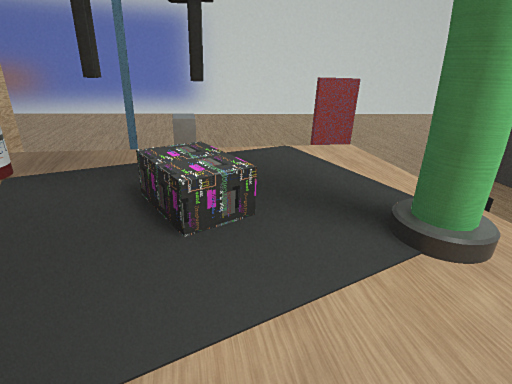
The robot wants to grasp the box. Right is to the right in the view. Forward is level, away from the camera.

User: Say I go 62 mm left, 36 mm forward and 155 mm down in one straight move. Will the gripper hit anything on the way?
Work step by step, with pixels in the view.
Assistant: Path of the gripper's tip: [145, 79] to [119, 204]
Height above the table: 129 mm to -26 mm
After 84 mm, a finger hits the box at [169, 150].
Answer: Yes.
